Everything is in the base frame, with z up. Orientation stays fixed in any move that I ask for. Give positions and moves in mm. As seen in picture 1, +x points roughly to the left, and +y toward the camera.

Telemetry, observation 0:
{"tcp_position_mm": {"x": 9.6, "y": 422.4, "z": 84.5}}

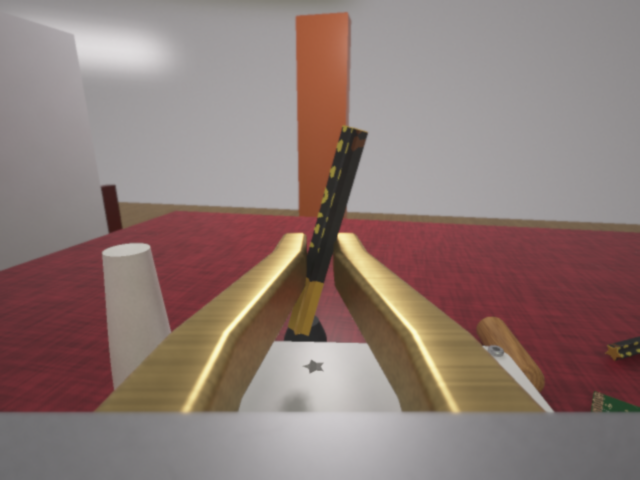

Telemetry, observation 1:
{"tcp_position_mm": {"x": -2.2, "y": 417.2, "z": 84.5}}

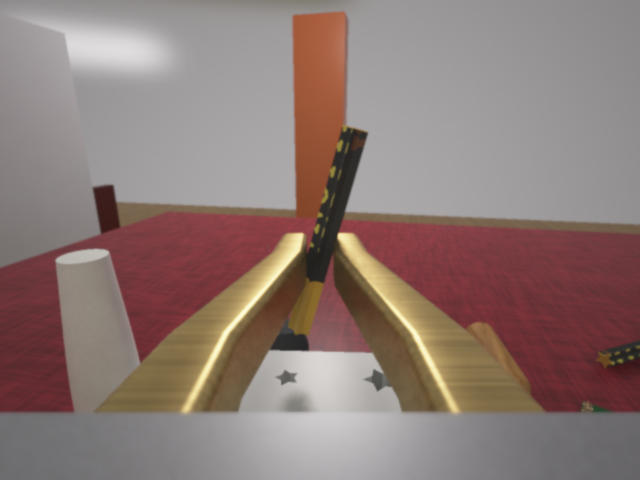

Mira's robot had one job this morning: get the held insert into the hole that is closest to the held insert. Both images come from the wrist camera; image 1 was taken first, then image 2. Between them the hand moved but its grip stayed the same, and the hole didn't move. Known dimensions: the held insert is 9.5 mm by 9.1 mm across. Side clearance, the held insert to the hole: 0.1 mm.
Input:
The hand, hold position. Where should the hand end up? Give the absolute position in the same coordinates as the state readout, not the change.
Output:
{"x": -2.2, "y": 417.2, "z": 84.5}

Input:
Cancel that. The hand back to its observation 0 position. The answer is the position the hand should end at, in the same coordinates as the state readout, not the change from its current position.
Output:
{"x": 9.6, "y": 422.4, "z": 84.5}
